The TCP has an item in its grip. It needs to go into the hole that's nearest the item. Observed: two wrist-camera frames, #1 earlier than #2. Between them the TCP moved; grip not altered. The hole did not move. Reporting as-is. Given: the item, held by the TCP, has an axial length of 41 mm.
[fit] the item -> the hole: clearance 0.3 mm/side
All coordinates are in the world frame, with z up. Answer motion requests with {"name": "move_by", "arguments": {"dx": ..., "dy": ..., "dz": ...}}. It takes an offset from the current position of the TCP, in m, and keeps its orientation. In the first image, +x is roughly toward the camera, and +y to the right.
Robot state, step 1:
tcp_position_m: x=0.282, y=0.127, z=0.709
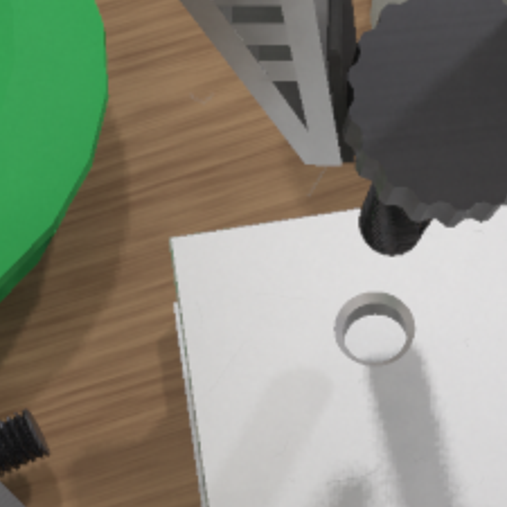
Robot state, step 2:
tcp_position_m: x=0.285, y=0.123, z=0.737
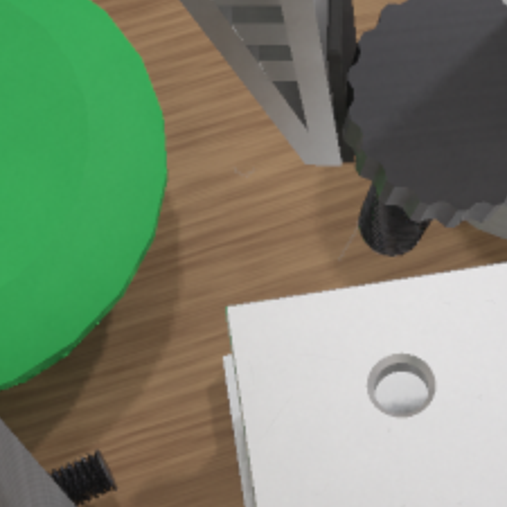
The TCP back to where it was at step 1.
{"name": "move_by", "arguments": {"dx": -0.003, "dy": 0.004, "dz": -0.028}}

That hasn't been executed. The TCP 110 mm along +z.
{"name": "move_by", "arguments": {"dx": 0.000, "dy": 0.000, "dz": 0.110}}
